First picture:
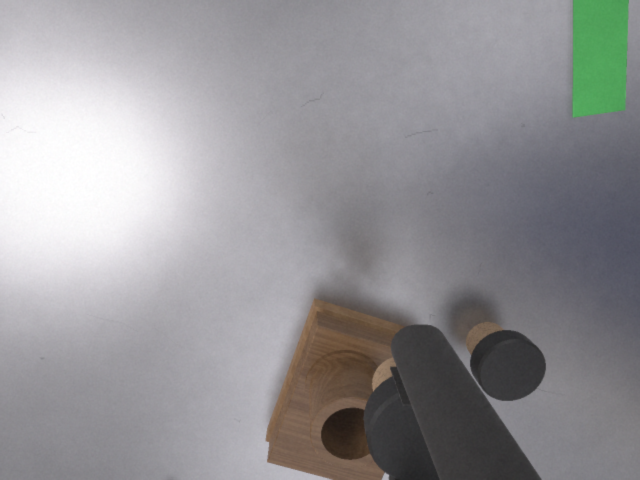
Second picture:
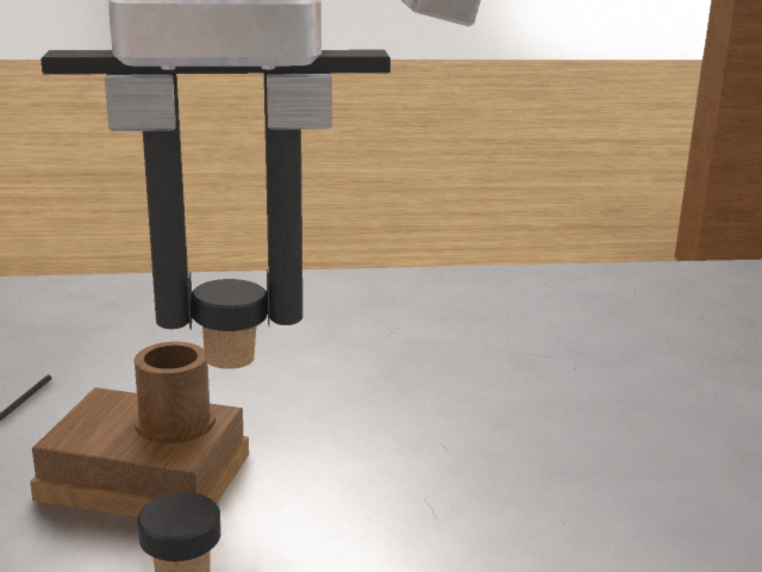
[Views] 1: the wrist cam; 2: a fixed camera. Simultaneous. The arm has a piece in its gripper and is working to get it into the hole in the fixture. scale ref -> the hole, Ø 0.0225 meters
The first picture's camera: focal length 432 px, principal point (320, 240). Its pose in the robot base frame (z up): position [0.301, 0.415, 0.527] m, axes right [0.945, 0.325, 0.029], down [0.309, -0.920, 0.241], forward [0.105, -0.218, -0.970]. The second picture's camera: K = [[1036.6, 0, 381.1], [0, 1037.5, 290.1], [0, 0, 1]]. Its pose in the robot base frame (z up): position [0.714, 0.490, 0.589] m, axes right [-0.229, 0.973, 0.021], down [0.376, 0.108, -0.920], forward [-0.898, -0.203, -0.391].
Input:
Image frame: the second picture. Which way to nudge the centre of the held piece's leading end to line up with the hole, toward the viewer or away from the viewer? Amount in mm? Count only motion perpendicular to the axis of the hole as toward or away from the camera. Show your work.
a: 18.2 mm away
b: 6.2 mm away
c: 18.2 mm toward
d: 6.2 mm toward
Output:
The second picture: leading end at (229, 358), hole at (170, 356)
The first picture: leading end at (401, 382), hole at (351, 434)
Let g be the gap along the axis, d the offset away from the second picture's camera, and s the offset to the right in the second picture
s ≈ 23.9 mm
In the second picture it looks -2.3 mm out along the axis: 0.9 g + 0.44 d - 0.01 s = -2.3
In the first picture it looks 19.6 mm across the axis (right is positive): -1.0 d + 0.06 s = 19.6
Solving: g = 6.6 mm, d = -18.2 mm
Final answer: a
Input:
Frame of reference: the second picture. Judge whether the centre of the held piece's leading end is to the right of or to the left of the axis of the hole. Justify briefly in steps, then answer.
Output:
Leading end at (229, 358), hole at (170, 356)
Gap along the axis ≈ 6.8 mm
Pushed straight in, it lands at (230, 372)
Its miss has a component of 58.1 px to the right
Scale that way ≈ 2.43 px/mm
Offset = 58.1 / 2.43 = 23.9 mm
Final answer: Right
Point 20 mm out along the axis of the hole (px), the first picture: (357, 475)
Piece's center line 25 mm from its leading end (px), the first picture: (418, 428)
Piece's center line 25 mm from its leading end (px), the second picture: (229, 301)
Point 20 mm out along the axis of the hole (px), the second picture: (168, 313)
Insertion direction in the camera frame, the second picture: [-0.02, 0.92, 0.39]
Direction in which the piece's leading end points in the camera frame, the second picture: [-0.06, 0.93, 0.37]
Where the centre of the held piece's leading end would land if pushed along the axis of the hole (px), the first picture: (397, 372)
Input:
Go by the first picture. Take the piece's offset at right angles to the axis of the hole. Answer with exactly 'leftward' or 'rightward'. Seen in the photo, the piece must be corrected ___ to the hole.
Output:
leftward
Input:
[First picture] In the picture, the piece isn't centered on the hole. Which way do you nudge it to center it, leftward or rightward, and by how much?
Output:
Leftward, 21.8 mm
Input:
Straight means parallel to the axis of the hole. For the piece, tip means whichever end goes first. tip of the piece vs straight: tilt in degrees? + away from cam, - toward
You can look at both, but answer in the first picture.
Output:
+2°
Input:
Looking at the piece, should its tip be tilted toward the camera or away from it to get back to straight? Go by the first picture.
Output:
toward
